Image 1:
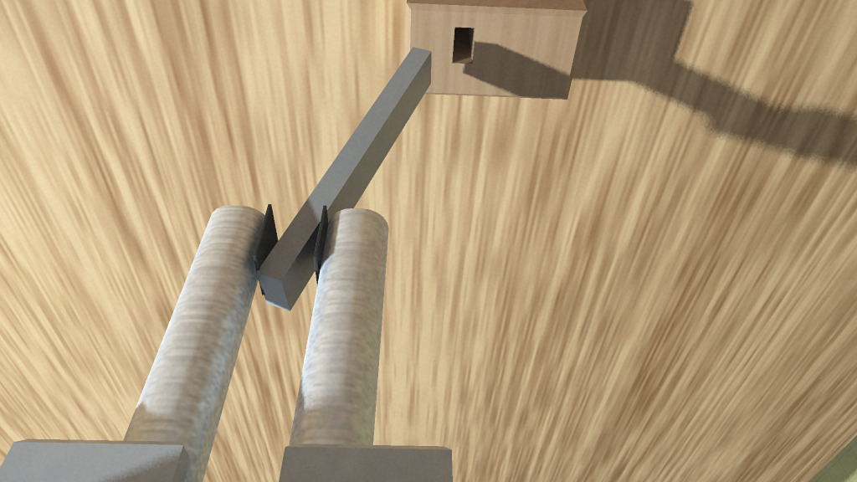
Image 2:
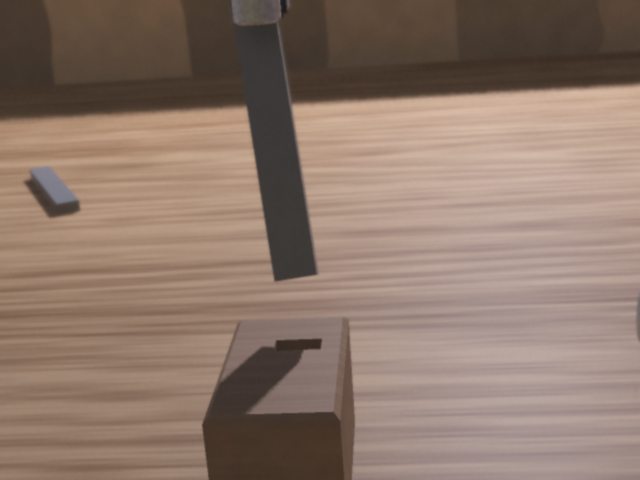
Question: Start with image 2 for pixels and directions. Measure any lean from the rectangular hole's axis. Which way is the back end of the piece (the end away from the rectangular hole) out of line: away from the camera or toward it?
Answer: Away from the camera
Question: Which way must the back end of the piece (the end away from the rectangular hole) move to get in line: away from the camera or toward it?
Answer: Toward it
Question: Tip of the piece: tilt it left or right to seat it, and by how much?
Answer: Left by 4°
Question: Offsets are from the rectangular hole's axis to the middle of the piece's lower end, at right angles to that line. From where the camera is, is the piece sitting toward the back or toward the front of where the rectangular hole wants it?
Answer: back
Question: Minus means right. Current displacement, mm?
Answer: -0.9 mm
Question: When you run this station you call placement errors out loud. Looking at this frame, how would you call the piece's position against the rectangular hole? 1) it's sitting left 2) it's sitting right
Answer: 2
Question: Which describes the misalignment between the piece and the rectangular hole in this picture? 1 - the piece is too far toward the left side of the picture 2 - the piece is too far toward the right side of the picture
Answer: 2
